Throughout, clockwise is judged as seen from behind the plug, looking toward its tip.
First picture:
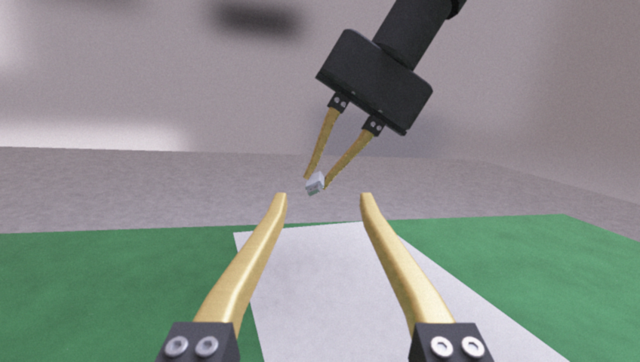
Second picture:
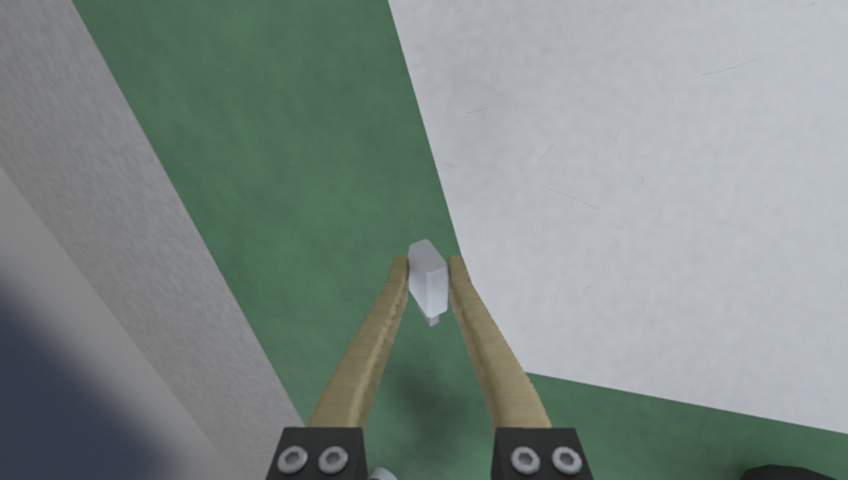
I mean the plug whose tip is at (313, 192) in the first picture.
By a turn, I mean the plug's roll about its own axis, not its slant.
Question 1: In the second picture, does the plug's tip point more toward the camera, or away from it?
away
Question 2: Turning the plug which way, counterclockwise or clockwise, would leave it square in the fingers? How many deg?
29.0° clockwise
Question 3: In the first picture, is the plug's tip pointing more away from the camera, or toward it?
toward
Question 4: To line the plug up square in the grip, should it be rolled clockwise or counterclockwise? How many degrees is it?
29.0° clockwise
